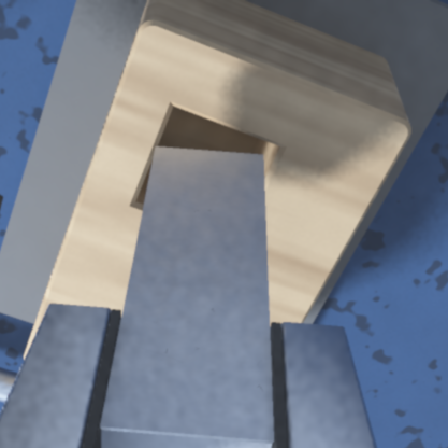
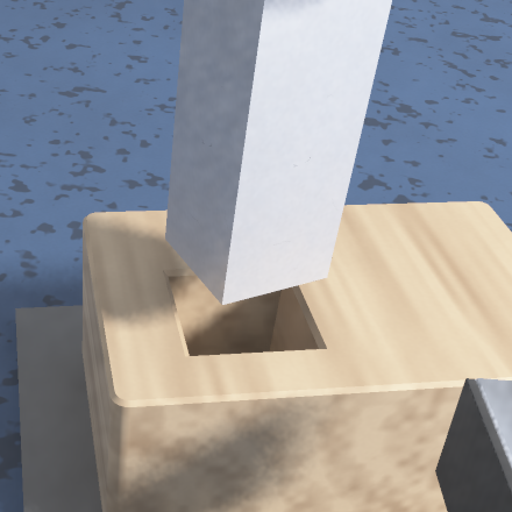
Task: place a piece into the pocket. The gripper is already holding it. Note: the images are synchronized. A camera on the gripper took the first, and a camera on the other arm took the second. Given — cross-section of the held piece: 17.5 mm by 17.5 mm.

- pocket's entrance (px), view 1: (206, 177)
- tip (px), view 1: (205, 198)
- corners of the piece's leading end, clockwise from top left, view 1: (155, 145), (263, 154), (252, 247), (151, 239)
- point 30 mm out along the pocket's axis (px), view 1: (197, 268)
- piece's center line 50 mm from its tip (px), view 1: (190, 393)
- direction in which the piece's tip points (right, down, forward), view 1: [0.06, -0.57, 0.82]
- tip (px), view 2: (244, 258)
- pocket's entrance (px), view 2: (241, 307)
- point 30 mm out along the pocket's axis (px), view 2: (269, 128)
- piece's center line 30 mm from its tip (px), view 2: (274, 60)
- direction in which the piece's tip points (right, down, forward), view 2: [-0.06, 0.76, 0.65]
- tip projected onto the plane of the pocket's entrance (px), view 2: (236, 307)
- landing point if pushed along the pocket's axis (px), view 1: (207, 174)
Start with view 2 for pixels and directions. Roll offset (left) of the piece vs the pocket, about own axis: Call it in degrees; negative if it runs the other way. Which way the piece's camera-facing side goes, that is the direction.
-18
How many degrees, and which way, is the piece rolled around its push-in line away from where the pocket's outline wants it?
18° counterclockwise.
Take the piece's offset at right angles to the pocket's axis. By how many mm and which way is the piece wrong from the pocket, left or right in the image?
1 mm left
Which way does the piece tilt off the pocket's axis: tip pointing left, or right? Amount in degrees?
0°
